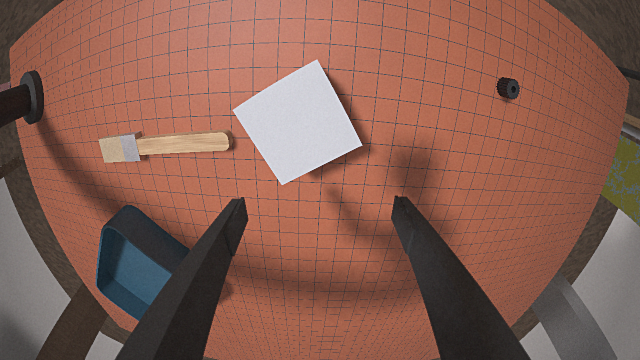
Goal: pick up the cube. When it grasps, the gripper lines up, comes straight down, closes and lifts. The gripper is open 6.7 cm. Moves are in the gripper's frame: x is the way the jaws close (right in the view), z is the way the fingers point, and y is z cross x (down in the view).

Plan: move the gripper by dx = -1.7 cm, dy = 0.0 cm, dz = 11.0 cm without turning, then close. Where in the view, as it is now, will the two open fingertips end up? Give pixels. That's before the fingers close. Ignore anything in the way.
(261, 139) and (338, 138)

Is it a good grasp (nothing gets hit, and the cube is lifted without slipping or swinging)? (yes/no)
no

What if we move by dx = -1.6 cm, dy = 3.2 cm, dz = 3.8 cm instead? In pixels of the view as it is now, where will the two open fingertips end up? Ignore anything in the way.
(246, 216) and (347, 216)

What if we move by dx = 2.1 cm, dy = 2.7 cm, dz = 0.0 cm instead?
(295, 252) and (420, 247)

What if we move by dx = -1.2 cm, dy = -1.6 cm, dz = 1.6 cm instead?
(228, 164) and (364, 162)

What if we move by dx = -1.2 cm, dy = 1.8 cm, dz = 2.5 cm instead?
(242, 210) and (356, 210)
